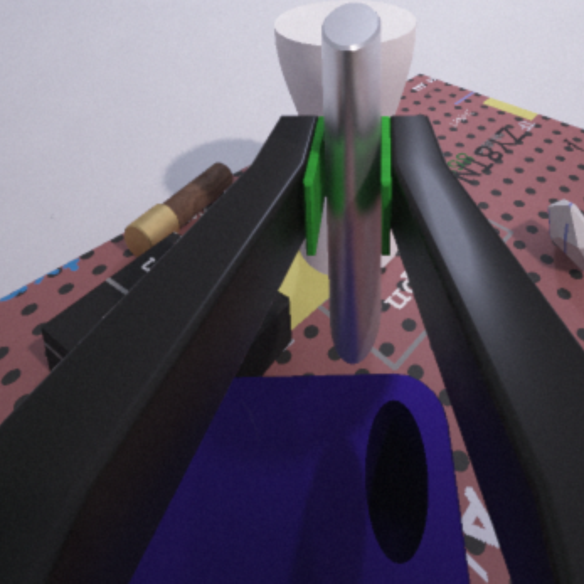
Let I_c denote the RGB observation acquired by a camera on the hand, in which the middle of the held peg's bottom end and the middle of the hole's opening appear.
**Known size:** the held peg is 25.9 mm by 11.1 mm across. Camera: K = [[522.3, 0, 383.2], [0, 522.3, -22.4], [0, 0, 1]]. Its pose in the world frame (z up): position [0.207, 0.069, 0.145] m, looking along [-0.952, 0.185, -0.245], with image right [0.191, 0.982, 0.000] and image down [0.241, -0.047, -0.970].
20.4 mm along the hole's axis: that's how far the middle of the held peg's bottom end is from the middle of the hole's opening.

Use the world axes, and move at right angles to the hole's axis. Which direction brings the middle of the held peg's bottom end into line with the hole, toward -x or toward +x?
+x
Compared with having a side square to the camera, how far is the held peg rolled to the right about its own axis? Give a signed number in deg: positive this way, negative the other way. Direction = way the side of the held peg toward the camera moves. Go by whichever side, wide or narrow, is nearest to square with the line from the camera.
-4
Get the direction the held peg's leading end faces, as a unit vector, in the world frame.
[0.00, 0.00, -1.00]
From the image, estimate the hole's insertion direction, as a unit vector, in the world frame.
[0.00, 0.00, -1.00]
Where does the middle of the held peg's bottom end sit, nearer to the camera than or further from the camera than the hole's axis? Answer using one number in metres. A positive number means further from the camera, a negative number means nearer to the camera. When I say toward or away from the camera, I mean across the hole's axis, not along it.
+0.0175
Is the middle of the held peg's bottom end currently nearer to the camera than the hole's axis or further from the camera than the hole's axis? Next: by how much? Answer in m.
Further, 0.0175 m
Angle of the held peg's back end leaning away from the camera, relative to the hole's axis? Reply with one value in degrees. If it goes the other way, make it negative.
0
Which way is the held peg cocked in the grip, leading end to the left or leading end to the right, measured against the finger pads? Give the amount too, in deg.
0°
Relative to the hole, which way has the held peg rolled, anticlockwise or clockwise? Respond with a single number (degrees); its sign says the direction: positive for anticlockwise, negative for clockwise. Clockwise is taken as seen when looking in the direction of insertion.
-1
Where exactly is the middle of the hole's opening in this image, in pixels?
(396, 471)
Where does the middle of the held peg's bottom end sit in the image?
(356, 309)
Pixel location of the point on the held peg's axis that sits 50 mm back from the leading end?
(352, 99)
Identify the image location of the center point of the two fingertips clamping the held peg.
(354, 146)
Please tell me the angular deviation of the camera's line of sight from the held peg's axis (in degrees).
43°
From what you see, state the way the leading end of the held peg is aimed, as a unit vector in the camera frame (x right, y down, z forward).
[0.00, 0.97, 0.25]
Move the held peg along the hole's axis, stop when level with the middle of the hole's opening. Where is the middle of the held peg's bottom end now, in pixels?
(357, 382)
